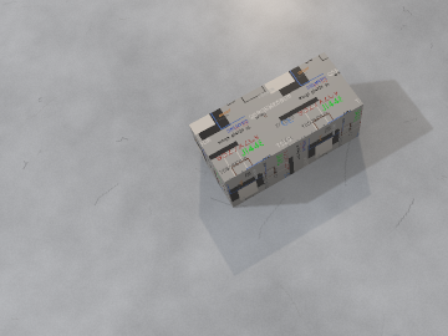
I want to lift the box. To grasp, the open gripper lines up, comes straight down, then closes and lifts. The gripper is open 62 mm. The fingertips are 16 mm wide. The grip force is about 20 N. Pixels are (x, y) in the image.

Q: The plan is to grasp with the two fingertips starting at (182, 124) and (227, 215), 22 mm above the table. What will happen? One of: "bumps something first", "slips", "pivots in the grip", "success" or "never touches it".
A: success
